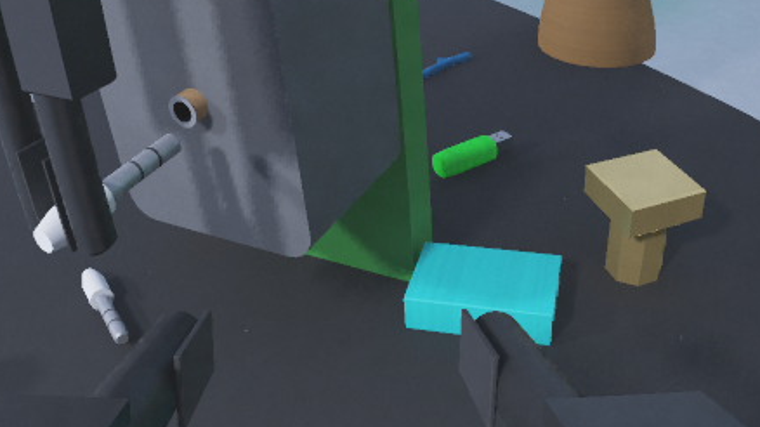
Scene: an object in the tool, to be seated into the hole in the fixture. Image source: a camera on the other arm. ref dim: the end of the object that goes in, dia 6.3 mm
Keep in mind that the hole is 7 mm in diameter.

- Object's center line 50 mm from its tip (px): (45, 239)

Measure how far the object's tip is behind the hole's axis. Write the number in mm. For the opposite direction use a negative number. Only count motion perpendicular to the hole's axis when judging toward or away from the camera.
-0.8
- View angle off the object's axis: 53°
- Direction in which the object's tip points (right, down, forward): [0.51, -0.55, 0.66]
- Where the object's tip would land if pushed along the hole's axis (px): (195, 127)
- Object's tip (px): (174, 141)
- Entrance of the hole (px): (182, 111)
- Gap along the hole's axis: 9.2 mm
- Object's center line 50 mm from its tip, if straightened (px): (45, 239)
